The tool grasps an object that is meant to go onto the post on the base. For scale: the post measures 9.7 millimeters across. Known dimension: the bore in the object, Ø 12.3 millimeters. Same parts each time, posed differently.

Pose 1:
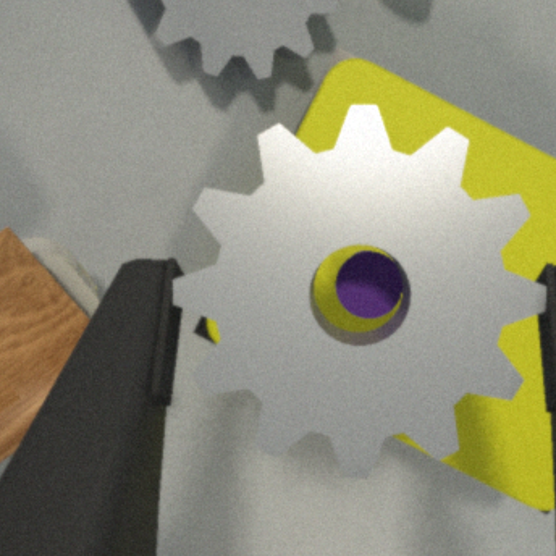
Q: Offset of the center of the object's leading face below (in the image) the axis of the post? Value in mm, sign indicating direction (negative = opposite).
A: 0.3
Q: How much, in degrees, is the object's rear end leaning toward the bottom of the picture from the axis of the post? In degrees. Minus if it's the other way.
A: 1
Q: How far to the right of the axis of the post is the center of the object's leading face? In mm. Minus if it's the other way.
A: -1.5
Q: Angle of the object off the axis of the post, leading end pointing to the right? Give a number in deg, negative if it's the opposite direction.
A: -1

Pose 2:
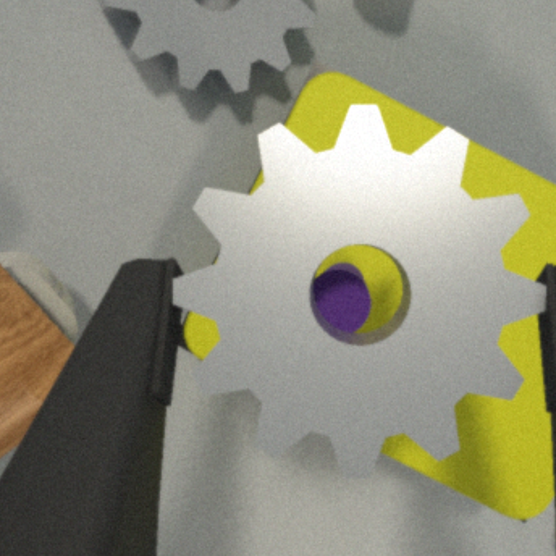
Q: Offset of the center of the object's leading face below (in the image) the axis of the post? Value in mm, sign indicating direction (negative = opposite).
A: -2.3
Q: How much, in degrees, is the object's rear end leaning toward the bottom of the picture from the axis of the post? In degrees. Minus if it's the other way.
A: 0
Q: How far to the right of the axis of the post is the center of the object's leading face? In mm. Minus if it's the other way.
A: 2.9
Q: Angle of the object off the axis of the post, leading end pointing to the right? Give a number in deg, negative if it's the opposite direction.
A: -1

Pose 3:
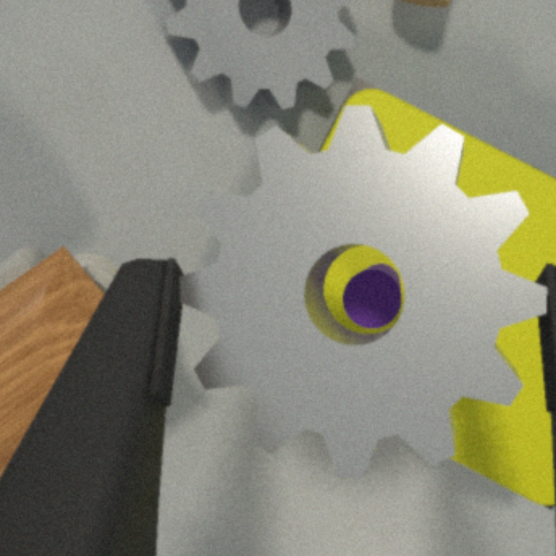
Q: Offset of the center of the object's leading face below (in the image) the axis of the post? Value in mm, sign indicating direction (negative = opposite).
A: -2.5
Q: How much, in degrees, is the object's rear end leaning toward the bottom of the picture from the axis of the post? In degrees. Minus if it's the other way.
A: 0
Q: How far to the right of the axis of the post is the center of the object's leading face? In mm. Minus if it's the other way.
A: 0.0
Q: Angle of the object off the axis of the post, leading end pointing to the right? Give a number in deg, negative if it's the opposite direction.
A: 5
